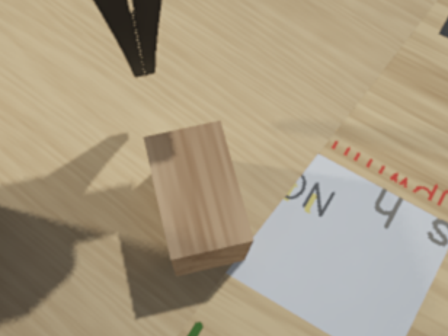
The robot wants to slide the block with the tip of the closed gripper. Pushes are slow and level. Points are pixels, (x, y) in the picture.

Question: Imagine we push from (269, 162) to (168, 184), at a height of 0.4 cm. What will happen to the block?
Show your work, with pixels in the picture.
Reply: In the picture, it goes mostly left.
The center of mass is at (197, 202). Projected to the push's height, it's at (197, 212).
The push's line passes above the center of mass.
Pushing left, above the center of mass, turns it counterclockwise.
Answer: It slides, and turns counterclockwise by about 50° (seen from above).
